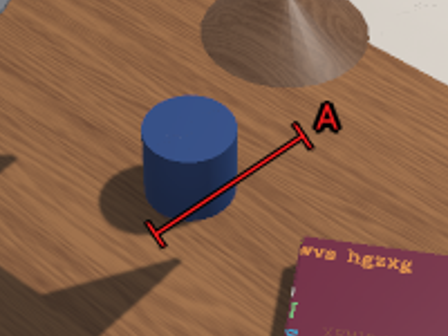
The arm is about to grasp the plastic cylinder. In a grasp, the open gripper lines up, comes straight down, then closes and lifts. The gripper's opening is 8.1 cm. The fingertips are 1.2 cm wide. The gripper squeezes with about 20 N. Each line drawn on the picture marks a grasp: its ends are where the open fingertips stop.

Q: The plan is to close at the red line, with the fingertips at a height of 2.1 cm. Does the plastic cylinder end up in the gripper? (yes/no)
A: no
